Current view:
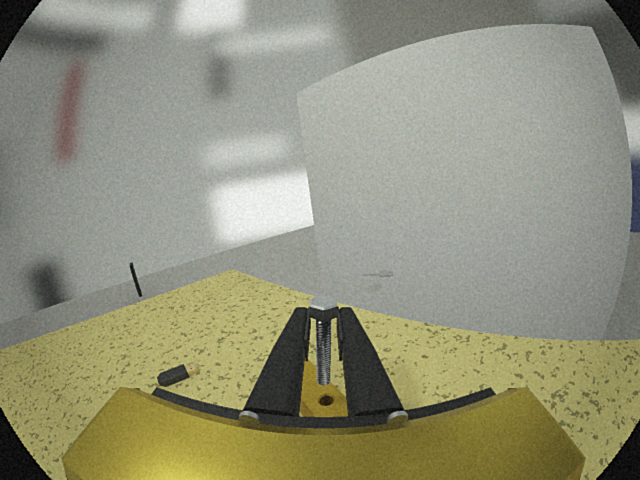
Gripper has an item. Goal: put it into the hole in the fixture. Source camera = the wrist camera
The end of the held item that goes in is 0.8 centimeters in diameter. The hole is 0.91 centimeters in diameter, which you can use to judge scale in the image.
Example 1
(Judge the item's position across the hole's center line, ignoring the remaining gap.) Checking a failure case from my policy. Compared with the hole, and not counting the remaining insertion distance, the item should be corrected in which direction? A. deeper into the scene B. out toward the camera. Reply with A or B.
A
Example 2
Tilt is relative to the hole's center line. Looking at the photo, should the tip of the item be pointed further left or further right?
It should be pointed further right.
